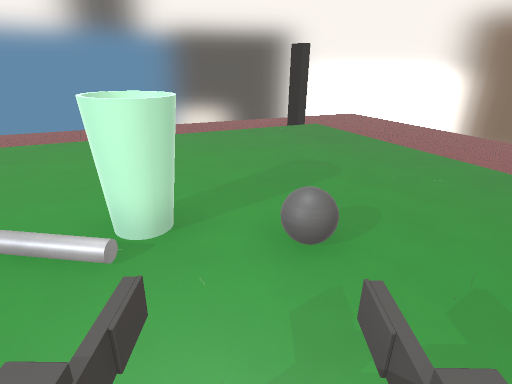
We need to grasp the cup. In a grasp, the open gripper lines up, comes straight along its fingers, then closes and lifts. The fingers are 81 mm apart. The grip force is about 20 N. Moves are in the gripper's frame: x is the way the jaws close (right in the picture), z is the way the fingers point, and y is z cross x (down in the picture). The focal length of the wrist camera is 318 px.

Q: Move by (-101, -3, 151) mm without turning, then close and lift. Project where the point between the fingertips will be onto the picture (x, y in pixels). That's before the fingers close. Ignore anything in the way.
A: (130, 166)

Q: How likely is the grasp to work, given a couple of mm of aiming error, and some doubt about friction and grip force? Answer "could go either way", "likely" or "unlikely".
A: likely

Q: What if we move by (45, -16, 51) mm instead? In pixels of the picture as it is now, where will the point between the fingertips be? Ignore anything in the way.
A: (342, 205)

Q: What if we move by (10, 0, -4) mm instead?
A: (280, 305)

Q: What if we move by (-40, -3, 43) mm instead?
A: (174, 232)

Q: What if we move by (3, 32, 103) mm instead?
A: (258, 235)

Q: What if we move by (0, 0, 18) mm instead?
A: (253, 268)

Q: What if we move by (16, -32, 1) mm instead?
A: (301, 220)

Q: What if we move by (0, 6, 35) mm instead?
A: (253, 257)

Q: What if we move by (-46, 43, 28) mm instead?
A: (162, 326)
